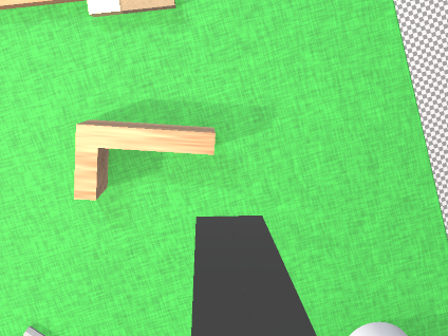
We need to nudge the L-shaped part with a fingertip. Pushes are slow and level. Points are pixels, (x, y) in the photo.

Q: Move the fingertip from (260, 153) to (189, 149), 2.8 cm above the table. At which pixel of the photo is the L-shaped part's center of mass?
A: (132, 145)

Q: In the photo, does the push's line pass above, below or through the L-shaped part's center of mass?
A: Through it

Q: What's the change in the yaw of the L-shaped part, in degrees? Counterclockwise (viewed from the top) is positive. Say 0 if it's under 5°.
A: 0
